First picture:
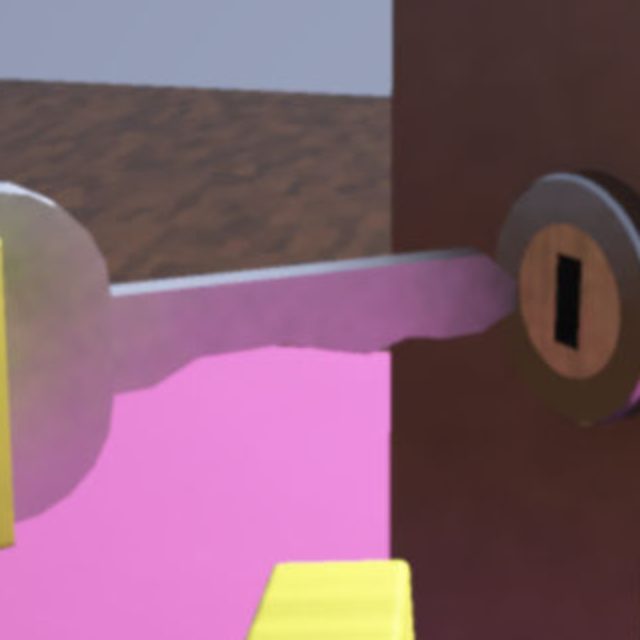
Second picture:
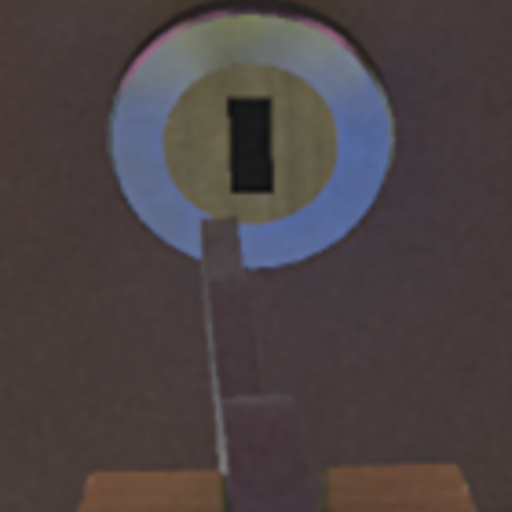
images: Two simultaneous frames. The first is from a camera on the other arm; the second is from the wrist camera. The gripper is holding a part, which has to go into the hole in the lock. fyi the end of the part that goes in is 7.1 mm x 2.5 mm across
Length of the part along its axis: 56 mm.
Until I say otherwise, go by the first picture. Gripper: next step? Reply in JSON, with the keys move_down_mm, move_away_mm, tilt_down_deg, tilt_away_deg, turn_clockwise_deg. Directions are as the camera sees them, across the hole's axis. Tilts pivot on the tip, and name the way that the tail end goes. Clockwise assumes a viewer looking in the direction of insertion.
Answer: {"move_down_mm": 1.7, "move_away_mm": 3.3, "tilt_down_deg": 3, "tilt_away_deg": -3, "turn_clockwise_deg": 0}
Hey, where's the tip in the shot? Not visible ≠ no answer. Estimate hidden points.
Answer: (506, 291)
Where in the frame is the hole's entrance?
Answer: (568, 301)
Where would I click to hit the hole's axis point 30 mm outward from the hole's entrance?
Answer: (250, 364)
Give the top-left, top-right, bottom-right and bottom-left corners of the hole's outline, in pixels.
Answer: (557, 251), (582, 260), (579, 351), (554, 341)
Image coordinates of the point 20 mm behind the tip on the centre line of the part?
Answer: (275, 320)
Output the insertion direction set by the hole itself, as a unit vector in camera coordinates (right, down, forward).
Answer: [0.78, -0.16, 0.61]
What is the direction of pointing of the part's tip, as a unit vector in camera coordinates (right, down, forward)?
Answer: [0.82, -0.12, 0.56]
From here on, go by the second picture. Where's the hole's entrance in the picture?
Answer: (250, 145)
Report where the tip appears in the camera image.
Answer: (217, 230)
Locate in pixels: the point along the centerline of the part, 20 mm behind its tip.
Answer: (237, 386)
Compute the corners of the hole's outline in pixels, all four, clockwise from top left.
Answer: (227, 97), (272, 95), (274, 193), (230, 194)
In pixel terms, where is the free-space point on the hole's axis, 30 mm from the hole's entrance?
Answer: (251, 353)
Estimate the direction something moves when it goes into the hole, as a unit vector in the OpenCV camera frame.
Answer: [-0.03, -0.45, 0.89]
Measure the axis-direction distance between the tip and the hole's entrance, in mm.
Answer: 8
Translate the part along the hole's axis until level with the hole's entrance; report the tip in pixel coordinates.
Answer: (219, 180)
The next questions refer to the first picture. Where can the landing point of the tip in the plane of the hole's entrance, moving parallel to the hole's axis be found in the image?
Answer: (588, 276)
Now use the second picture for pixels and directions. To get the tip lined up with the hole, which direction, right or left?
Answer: right
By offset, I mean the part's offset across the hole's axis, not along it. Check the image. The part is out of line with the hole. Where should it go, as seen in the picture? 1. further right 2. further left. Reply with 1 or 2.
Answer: 1
